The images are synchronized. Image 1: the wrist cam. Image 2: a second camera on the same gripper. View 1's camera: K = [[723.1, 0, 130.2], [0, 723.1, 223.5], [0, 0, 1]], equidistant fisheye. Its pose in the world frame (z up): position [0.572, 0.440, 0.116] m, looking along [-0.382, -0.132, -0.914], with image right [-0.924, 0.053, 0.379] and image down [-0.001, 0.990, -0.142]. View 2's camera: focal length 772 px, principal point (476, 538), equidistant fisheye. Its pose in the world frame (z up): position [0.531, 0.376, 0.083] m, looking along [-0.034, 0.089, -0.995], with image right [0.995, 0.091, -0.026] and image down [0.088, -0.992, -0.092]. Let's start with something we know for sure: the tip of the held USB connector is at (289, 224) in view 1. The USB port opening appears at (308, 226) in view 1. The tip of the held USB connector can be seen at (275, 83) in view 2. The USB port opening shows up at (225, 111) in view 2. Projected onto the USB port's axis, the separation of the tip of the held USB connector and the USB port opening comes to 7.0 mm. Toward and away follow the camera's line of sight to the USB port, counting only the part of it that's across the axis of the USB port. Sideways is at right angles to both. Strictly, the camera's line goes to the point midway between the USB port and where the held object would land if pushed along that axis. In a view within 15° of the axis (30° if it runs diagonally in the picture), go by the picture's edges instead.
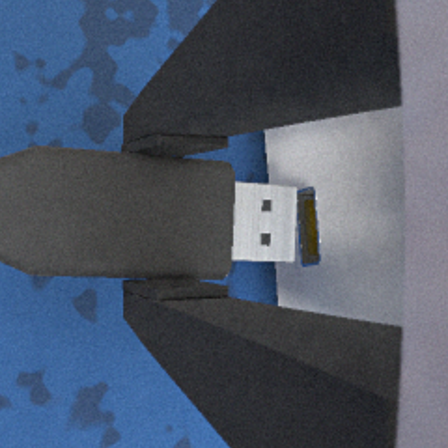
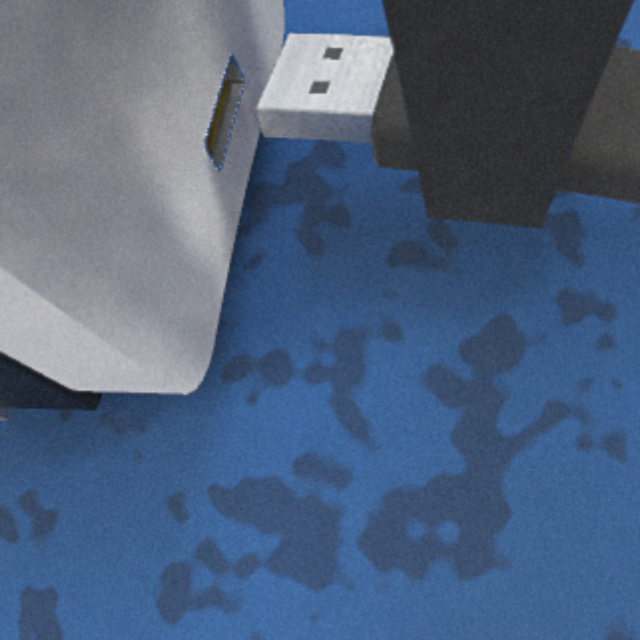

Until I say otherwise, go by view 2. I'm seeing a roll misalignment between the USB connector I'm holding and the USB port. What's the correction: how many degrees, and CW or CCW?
8.6° CCW
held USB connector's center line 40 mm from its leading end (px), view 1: (45, 211)
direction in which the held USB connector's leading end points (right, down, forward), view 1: [0.94, 0.05, 0.33]
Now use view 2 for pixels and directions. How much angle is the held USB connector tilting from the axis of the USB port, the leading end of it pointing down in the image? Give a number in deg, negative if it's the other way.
-3.9
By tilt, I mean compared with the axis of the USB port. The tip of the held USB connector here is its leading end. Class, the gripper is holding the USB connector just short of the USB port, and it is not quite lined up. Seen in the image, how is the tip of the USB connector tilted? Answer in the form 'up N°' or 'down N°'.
up 3.9°
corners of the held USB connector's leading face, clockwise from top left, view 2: (288, 32), (294, 62), (263, 138), (254, 108)
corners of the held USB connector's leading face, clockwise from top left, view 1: (283, 187), (298, 186), (295, 262), (280, 260)
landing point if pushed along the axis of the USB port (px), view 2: (213, 87)
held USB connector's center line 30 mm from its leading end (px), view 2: (569, 111)
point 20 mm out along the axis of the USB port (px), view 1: (206, 226)
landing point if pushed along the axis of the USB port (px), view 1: (323, 224)
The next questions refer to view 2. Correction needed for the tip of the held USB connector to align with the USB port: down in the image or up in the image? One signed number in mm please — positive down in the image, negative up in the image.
2.8
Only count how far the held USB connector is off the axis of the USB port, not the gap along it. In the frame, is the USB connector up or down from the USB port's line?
It's up from the line in the frame.
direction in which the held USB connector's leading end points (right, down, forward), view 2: [-0.99, -0.14, -0.01]
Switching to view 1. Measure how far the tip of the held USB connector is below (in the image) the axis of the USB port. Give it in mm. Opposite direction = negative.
-0.4
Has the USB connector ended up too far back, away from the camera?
No
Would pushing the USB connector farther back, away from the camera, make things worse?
No
